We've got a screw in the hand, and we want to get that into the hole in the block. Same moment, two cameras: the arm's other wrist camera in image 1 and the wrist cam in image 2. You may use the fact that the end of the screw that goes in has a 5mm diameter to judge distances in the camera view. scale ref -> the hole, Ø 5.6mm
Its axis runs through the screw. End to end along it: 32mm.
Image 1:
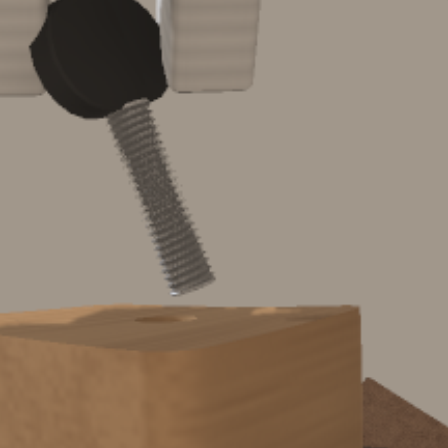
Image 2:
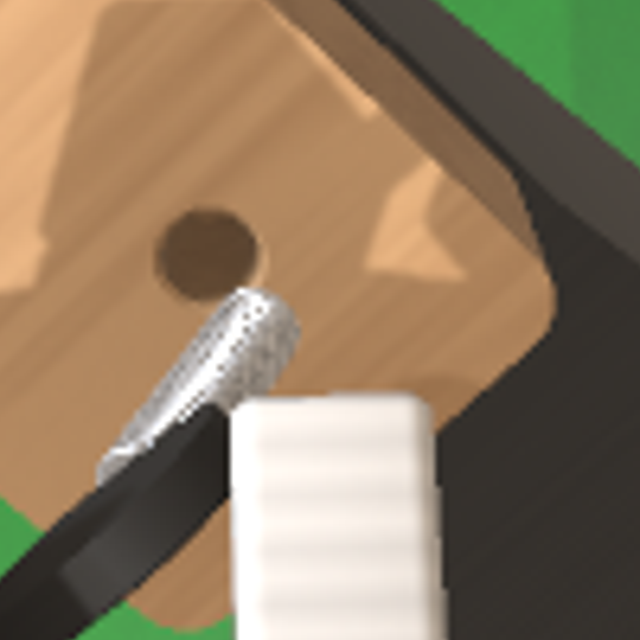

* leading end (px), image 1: (193,287)
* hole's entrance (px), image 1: (165,319)
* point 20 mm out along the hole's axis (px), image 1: (159,129)
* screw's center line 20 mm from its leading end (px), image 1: (124,104)
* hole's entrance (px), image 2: (210,260)
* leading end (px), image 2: (258,326)
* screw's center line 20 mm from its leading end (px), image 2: (139,493)
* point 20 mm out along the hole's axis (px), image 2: (214,412)
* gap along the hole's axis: 0.0033 m
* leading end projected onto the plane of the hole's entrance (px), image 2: (257,303)
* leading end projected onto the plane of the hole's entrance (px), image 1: (194,320)
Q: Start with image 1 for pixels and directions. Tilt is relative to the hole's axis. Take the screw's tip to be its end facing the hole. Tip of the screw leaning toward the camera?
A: No
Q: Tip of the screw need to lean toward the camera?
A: Yes
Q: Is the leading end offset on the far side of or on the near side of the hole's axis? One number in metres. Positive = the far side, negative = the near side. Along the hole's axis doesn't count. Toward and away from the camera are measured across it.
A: -0.0024
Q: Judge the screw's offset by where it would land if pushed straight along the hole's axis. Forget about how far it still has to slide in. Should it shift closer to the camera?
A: No
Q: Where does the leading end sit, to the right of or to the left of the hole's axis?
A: right
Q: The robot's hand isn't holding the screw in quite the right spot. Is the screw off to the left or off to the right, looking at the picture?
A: It's off to the right.
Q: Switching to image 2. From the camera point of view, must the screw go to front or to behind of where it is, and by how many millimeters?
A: To front, 2.8 mm
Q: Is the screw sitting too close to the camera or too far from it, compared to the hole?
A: Too far
